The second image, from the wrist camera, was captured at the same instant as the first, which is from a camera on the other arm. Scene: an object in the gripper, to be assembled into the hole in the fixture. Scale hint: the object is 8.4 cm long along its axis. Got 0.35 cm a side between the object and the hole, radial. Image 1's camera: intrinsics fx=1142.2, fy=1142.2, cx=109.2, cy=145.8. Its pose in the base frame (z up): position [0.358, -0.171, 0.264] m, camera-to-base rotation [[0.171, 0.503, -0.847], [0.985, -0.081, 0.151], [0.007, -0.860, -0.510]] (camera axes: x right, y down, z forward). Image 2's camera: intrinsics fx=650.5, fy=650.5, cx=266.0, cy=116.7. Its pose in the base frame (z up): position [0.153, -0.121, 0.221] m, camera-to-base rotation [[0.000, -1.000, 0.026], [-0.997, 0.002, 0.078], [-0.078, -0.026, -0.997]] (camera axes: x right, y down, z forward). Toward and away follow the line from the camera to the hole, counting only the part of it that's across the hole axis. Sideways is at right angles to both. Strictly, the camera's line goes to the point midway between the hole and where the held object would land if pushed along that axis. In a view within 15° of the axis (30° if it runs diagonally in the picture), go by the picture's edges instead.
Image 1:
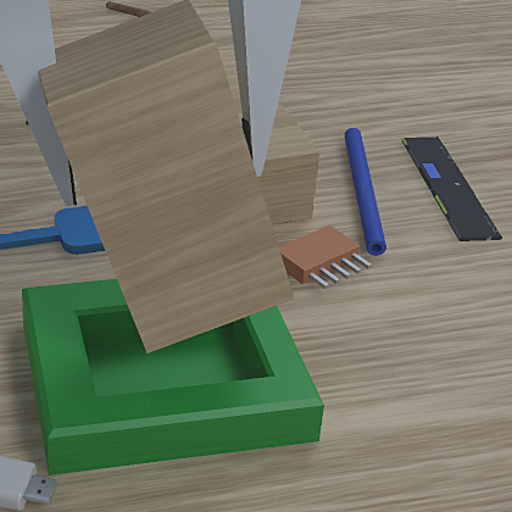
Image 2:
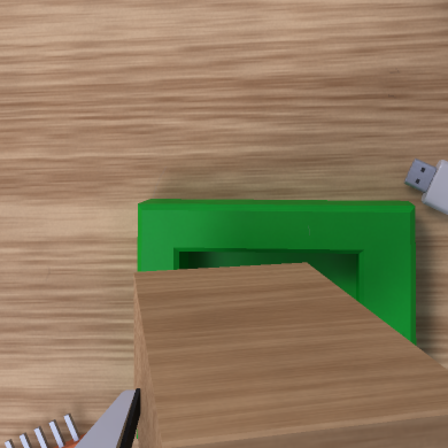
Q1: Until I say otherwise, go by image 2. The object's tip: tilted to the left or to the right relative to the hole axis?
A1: left
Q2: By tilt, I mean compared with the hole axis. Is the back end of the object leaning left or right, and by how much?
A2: Right, 18°
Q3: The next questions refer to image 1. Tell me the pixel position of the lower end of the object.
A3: (208, 296)
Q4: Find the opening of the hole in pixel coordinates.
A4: (170, 342)
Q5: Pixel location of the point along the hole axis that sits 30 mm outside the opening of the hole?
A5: (173, 260)
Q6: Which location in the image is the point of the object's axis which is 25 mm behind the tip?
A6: (184, 229)
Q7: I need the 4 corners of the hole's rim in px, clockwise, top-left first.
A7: (77, 312), (236, 295), (269, 373), (96, 393)
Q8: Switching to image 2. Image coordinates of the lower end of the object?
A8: (222, 325)
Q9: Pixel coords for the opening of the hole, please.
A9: (267, 319)
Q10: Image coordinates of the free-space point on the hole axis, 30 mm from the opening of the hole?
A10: (257, 356)
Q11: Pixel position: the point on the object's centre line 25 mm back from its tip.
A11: (242, 363)
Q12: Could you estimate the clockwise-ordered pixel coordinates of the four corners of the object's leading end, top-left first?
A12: (135, 273), (304, 264), (303, 374), (135, 390)
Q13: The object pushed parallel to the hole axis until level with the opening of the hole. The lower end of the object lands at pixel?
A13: (232, 305)
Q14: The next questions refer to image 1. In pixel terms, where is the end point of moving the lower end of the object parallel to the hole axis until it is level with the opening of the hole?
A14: (205, 346)
